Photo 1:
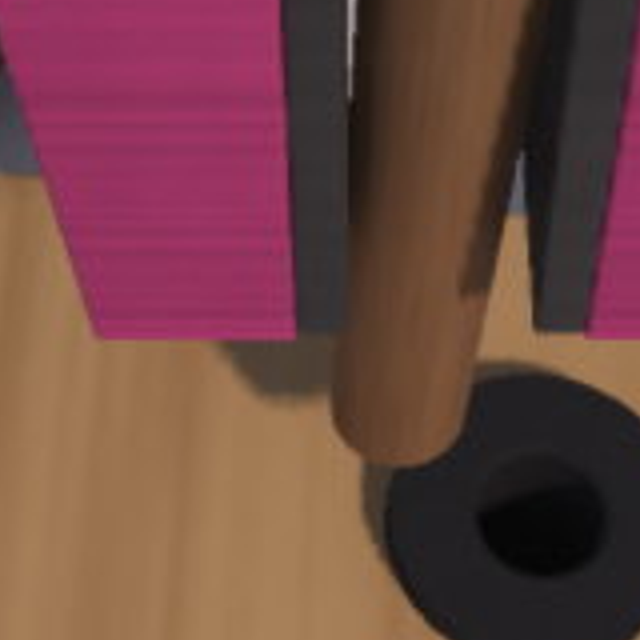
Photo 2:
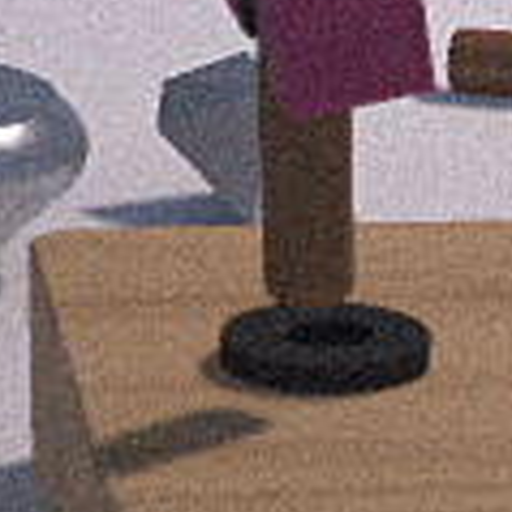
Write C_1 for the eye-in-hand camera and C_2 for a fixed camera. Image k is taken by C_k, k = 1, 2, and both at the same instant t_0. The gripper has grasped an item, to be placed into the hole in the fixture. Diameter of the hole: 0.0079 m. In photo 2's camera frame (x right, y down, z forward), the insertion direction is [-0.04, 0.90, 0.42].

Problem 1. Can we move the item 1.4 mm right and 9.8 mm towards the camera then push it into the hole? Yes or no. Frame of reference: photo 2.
No. That move goes the wrong way. Swing the item's tail end 3° away from the camera, pivoting on its leading end. Shift the item 1.4 mm right and 9.8 mm away from the camera. Then push it straight in.
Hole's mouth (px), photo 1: [541, 511]
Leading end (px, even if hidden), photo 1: [396, 411]
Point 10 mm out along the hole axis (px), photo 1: [574, 444]
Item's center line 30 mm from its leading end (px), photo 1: [441, 84]
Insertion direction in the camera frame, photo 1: [-0.09, 0.38, 0.92]
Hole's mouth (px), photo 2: [326, 332]
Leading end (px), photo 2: [309, 295]
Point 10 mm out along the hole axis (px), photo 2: [327, 221]
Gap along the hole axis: 6.4 mm
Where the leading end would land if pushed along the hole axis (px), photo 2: [308, 367]
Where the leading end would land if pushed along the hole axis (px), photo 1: [385, 455]

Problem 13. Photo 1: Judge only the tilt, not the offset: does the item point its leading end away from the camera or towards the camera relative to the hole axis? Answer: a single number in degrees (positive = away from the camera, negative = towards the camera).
-1
